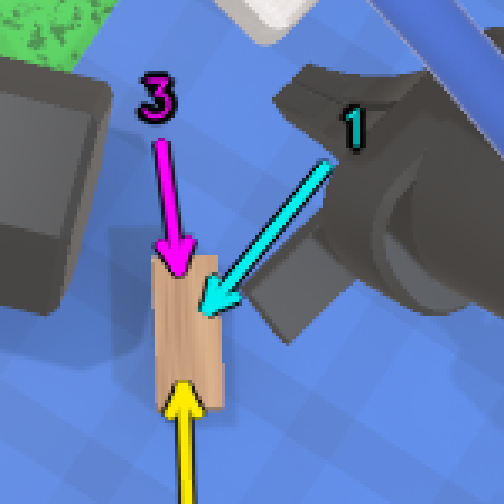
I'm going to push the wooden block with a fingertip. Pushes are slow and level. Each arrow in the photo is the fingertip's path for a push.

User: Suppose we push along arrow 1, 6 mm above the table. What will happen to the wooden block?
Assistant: It slides, and turns counterclockwise by about 20° (seen from above).
